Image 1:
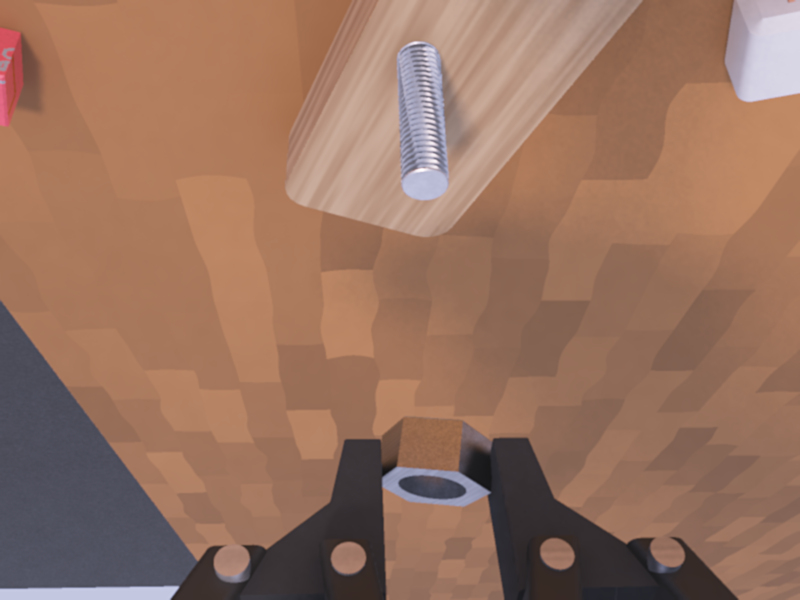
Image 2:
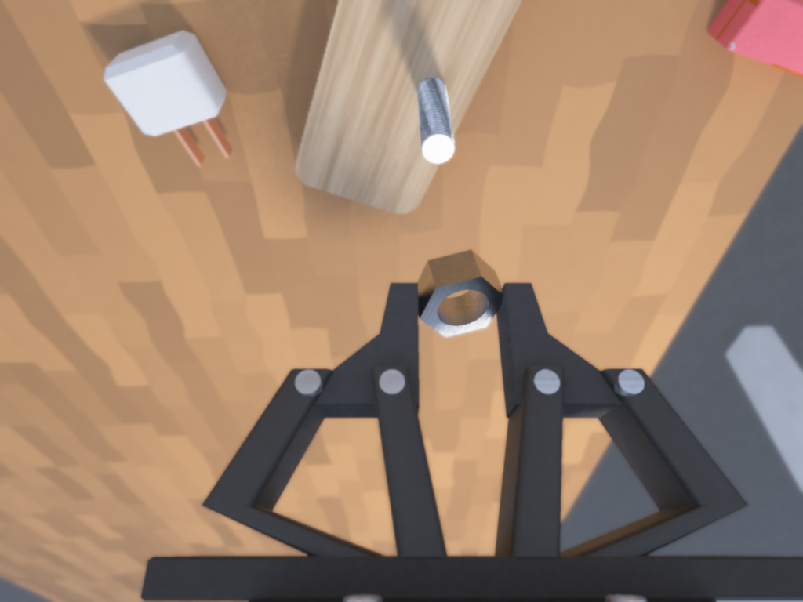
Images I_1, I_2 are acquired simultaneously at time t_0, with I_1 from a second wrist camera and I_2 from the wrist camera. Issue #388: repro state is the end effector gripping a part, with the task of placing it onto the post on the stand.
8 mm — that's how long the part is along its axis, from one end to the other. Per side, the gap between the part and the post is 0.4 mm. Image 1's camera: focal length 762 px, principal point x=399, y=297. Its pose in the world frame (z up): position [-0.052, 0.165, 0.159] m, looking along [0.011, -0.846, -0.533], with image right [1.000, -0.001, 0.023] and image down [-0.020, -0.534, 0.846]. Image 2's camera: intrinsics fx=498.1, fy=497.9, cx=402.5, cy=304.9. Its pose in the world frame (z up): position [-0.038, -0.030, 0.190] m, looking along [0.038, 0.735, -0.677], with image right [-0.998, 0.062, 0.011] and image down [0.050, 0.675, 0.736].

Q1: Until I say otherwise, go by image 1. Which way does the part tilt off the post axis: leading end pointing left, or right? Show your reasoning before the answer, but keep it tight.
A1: Leading end at x=437, y=437
10 mm back along its center line: x=431, y=496
If it were straight, that would be at x=440, y=497
The difference has a component of 9.6 px left
At about 6.37 px/mm, that's 9.6 / 6.37 = 1.5 mm
Its rear end leans asin(1.5 / 10) = 9° that way, so its leading end points right
=> right
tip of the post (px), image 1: x=425, y=185
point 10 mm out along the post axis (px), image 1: x=427, y=224
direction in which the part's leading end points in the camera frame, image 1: [0.13, -0.84, 0.53]
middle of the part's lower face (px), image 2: x=453, y=280
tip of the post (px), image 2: x=438, y=149
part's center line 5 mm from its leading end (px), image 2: x=458, y=296
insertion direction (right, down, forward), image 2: [-0.01, -0.74, 0.68]
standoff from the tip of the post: 54.2 mm
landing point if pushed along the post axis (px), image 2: x=438, y=150
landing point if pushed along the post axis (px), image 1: x=424, y=184
